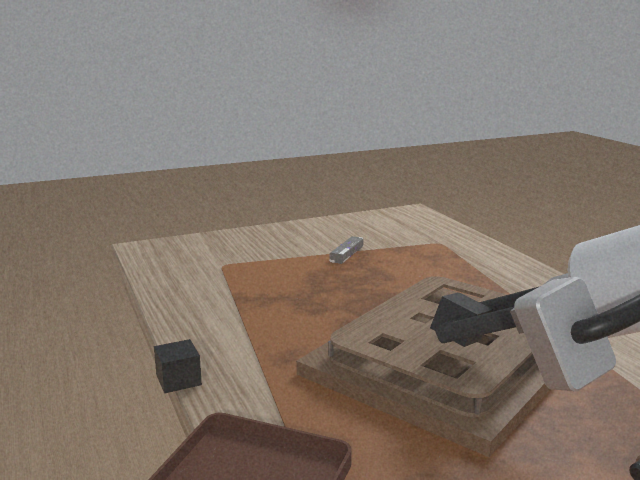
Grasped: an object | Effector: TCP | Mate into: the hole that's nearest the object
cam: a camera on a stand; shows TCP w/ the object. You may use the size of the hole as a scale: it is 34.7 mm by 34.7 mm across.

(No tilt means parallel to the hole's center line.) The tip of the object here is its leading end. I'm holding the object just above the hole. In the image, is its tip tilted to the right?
No
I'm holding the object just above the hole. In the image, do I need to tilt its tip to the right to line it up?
Yes
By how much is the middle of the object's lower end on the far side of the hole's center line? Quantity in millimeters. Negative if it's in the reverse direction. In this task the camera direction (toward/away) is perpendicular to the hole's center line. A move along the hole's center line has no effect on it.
15
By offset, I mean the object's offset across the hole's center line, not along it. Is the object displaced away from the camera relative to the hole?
Yes
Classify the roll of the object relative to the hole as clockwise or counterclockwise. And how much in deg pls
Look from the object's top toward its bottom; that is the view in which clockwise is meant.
0°
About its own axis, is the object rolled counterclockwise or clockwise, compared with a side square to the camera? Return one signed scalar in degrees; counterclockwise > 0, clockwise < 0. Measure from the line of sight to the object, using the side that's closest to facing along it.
-19
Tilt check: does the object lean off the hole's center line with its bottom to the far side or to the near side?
Near side
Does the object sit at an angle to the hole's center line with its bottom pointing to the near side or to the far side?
Near side
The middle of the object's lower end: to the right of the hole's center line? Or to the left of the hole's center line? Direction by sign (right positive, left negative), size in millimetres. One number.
4
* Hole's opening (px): [448, 363]
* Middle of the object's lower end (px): [455, 334]
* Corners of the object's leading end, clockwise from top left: [429, 328], [447, 322], [480, 340], [464, 347]
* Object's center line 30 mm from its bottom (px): [467, 303]
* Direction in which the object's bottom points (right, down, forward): [-0.30, 0.92, 0.27]
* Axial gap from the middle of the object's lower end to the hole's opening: 21 mm
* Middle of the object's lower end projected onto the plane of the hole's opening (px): [453, 355]
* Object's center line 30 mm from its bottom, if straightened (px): [457, 302]
